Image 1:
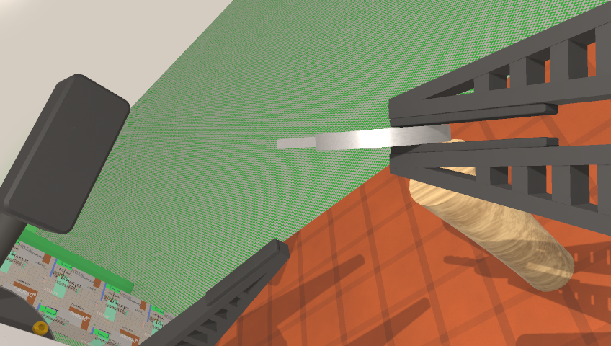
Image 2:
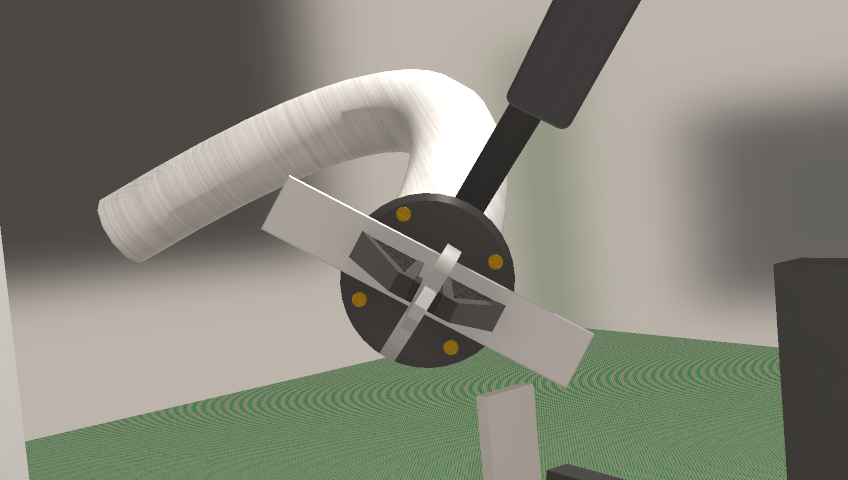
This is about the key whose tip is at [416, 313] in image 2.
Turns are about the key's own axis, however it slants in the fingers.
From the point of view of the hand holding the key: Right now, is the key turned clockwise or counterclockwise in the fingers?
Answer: Counterclockwise
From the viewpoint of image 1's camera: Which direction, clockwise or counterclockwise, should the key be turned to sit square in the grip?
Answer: Clockwise
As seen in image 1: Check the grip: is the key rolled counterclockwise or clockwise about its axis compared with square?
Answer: Counterclockwise
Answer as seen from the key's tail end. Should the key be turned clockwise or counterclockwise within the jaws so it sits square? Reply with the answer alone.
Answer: Clockwise
